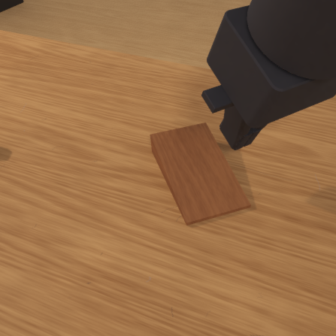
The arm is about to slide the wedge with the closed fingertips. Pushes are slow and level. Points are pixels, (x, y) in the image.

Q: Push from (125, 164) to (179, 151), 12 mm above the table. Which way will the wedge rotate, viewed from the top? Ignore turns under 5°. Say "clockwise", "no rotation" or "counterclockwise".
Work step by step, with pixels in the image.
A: In the image, it goes mostly right.
The center of mass is at (192, 162).
The push's line passes above the center of mass.
Pushing right, above the center of mass, turns it clockwise.
Answer: clockwise
